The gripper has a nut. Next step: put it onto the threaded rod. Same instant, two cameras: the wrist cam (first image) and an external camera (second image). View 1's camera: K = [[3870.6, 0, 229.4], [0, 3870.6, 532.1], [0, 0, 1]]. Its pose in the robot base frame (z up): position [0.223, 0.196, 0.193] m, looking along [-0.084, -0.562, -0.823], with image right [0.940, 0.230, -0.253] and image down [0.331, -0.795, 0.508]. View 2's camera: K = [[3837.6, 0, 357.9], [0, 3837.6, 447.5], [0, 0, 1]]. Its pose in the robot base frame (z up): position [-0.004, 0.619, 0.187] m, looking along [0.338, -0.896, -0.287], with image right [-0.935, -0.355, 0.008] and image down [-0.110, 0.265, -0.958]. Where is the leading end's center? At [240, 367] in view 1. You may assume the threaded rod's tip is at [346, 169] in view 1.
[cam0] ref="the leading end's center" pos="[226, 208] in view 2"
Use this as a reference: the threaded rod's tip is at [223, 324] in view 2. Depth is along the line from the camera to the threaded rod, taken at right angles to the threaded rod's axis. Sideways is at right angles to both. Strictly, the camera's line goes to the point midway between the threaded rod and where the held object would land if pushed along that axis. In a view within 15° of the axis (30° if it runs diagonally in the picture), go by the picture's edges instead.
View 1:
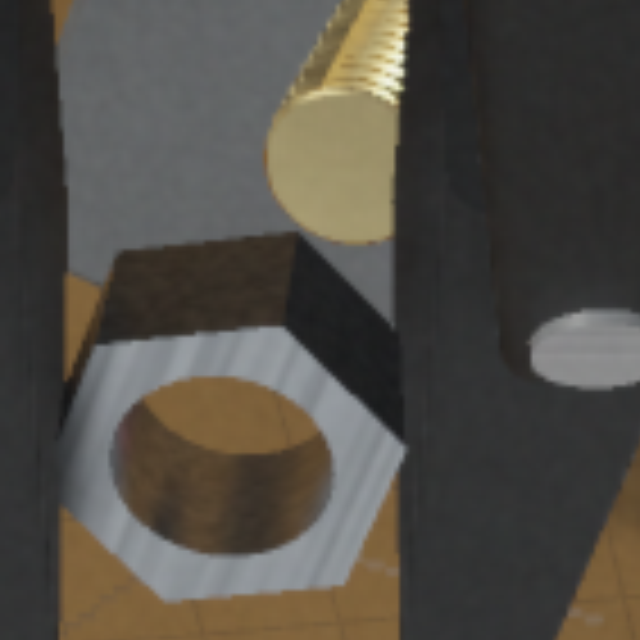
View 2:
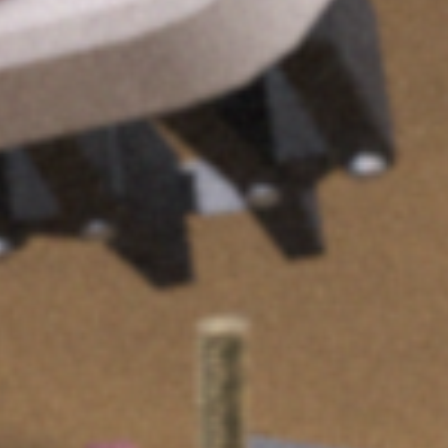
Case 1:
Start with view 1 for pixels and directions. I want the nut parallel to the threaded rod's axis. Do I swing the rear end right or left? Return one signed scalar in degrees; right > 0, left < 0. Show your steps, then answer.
Leading end at [240, 367]
10 mm back along its center line: [212, 517]
If it were straight, that would be at [175, 489]
The difference has a component of 46.2 px right
At about 25.86 px/mm, that's 46.2 / 25.86 = 1.8 mm
Its rear end leans asin(1.8 / 10) = 10° that way, so its leading end points left
Answer: -10
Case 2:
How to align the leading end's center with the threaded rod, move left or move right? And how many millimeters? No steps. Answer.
right, 0.1 mm
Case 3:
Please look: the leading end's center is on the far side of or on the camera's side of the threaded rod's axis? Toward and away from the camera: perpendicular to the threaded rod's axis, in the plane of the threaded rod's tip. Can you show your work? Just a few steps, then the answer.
View 1: leading end at [240, 367], threaded rod at [346, 169]
View 2: leading end at [226, 208], threaded rod at [223, 324]
Let g be the gap along the axis, d the offset away from view 1's camera, and s the offset to the right in view 1
s ≈ -0.1 mm
In view 1 it looks 9.1 mm out along the axis: 0.49 g + 0.87 d = 9.1
In view 2 it looks 16.9 mm out along the axis: 0.97 g + 0.21 d + 0.14 s = 16.9
Solving: g = 17.3 mm, d = 0.7 mm
Answer: far side
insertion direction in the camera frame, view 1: [0.25, -0.51, 0.82]
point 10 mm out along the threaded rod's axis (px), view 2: [222, 258]
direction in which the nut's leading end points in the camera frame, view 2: [0.12, 0.98, 0.16]
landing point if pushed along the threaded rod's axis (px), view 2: [226, 323]
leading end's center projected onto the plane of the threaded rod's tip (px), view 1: [338, 182]
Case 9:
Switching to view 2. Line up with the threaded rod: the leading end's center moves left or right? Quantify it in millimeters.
left, 0.5 mm
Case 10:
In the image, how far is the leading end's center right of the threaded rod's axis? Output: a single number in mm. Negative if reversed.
0.5
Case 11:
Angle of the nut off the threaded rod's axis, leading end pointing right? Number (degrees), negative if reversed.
7
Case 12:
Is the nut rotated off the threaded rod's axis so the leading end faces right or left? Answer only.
right
